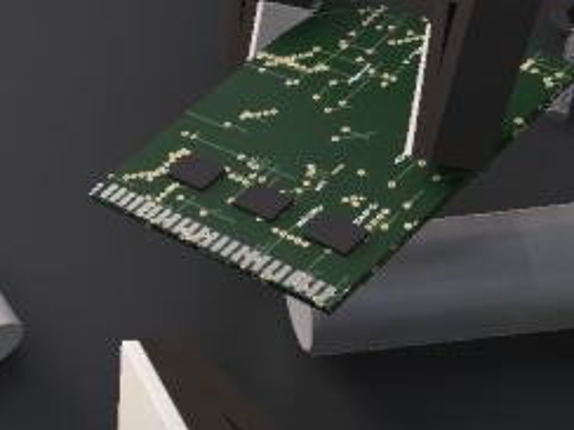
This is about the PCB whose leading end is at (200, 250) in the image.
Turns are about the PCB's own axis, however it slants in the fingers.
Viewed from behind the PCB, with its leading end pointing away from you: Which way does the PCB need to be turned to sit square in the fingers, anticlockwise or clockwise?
Clockwise
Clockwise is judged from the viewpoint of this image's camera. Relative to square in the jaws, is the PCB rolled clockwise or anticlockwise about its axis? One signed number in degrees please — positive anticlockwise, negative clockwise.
-17
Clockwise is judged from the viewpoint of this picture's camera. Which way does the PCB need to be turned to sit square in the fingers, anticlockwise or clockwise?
Anticlockwise
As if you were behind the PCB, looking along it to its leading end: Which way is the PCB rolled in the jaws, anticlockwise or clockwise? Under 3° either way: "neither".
Anticlockwise
